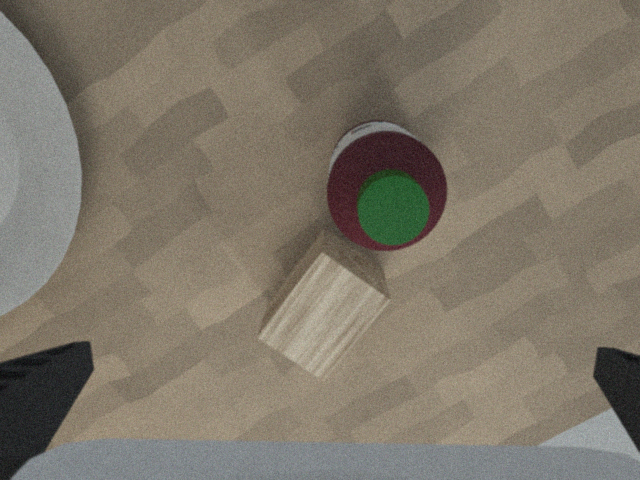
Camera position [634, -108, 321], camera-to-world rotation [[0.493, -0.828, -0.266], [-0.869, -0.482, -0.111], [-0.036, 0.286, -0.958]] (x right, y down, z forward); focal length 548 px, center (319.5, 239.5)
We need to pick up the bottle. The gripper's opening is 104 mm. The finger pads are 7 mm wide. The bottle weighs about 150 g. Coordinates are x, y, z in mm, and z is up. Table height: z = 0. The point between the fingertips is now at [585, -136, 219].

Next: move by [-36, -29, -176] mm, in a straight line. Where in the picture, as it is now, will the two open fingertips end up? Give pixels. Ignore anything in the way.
[257, 272] and [450, 274]

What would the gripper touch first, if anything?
Nothing
